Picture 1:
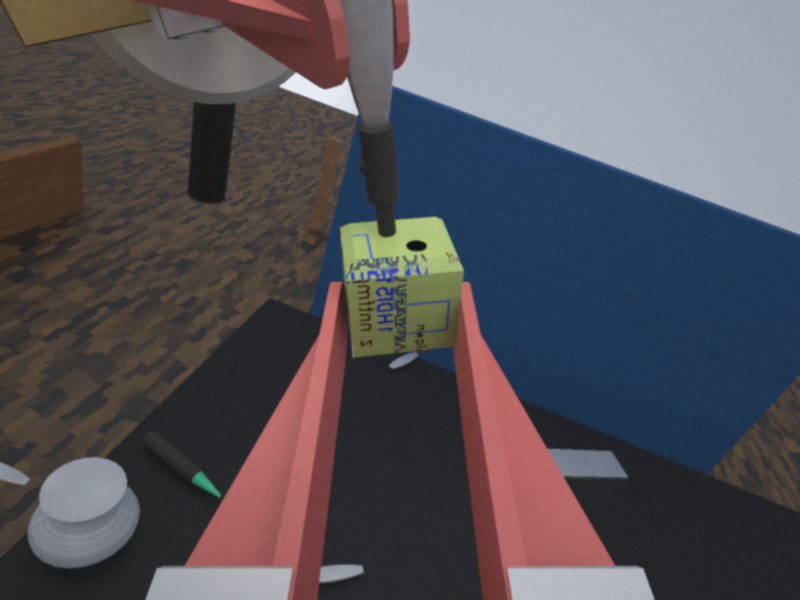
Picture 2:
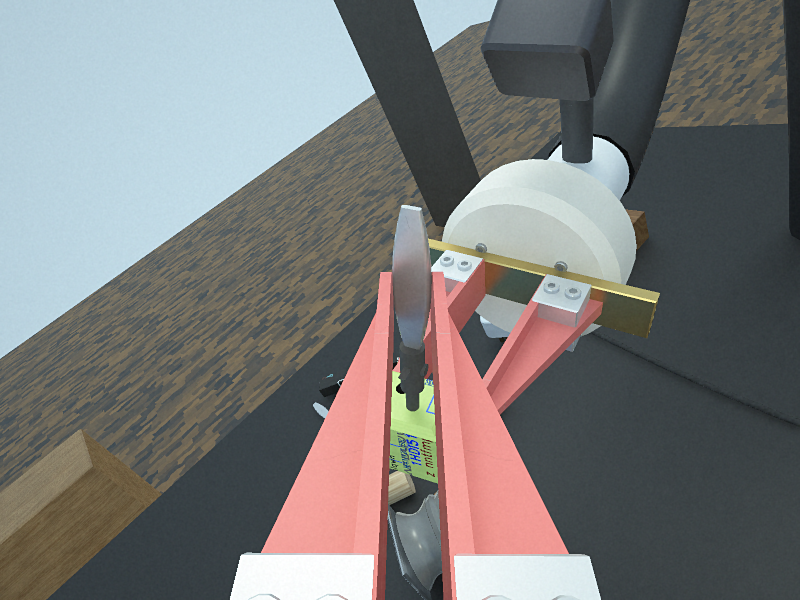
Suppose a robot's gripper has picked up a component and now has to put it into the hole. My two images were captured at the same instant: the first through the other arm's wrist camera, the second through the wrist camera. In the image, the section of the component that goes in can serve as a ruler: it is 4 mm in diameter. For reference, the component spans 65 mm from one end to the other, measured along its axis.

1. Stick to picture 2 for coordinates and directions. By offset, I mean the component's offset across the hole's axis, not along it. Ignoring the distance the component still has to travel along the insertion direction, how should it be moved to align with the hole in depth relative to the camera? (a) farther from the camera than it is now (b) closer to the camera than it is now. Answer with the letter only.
a

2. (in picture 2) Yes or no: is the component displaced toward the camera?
Yes

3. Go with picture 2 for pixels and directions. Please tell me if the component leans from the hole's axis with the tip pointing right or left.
Left
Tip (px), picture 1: [387, 232]
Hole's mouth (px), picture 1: [416, 245]
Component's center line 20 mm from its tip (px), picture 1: [377, 146]
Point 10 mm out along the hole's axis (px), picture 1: [417, 203]
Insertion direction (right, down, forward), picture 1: [0.00, 0.78, 0.63]
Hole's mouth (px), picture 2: [403, 388]
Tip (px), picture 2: [412, 406]
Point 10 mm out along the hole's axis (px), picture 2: [399, 365]
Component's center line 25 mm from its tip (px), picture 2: [412, 343]
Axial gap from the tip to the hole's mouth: 0 mm
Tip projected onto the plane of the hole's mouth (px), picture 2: [412, 407]
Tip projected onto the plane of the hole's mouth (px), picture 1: [387, 233]
